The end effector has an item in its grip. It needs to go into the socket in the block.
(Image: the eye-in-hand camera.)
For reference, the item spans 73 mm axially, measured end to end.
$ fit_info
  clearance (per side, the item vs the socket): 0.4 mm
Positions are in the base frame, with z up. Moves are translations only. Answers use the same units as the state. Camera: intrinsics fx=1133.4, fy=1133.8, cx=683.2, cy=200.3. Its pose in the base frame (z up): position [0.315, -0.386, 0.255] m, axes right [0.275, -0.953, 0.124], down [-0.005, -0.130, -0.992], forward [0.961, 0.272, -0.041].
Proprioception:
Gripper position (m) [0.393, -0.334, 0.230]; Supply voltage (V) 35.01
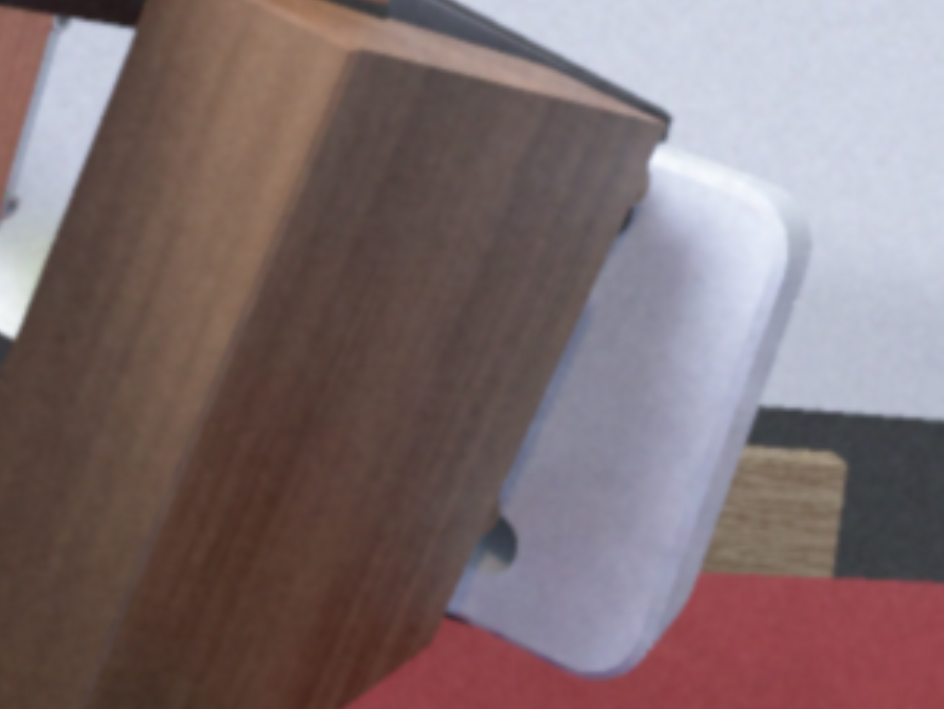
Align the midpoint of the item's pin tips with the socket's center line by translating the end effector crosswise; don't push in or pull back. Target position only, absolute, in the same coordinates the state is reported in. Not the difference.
[0.393, -0.333, 0.225]
